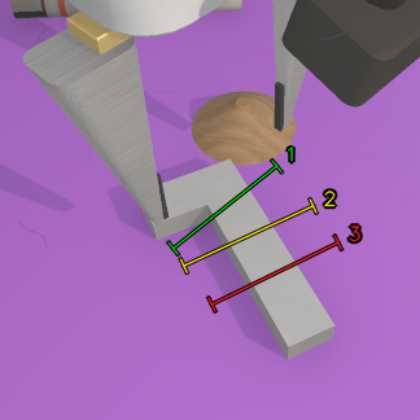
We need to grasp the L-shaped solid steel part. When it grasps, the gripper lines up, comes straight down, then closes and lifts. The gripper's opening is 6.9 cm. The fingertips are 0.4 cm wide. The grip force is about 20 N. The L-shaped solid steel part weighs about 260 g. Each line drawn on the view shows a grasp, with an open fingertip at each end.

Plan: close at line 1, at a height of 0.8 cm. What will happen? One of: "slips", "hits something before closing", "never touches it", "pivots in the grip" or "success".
success
